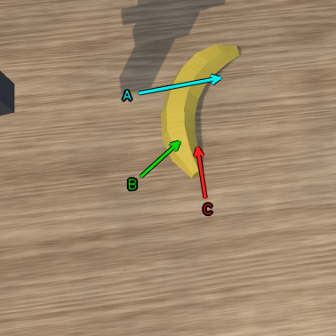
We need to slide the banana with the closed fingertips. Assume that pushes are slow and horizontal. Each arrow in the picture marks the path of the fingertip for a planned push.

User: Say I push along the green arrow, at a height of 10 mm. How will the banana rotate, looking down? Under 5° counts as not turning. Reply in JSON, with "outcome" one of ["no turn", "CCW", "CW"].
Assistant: {"outcome": "CCW"}
